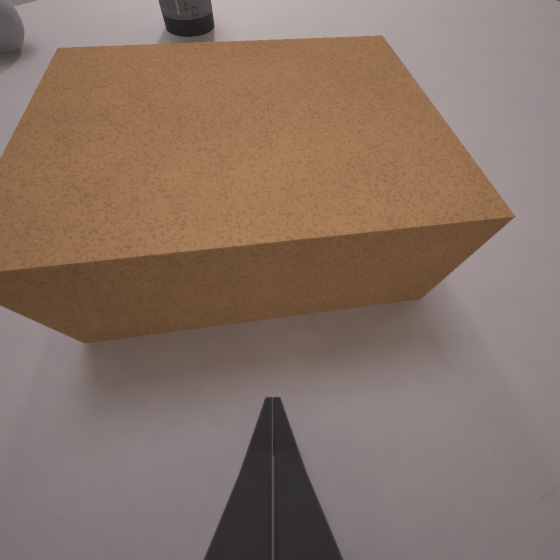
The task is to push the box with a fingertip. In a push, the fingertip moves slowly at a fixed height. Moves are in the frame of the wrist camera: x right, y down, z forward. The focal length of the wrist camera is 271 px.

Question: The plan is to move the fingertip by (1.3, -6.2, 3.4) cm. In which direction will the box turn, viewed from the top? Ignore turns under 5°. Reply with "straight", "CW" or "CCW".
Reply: CCW

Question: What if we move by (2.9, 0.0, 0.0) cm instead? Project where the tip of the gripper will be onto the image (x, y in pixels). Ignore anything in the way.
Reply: (340, 403)

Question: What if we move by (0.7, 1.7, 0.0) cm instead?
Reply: (288, 444)
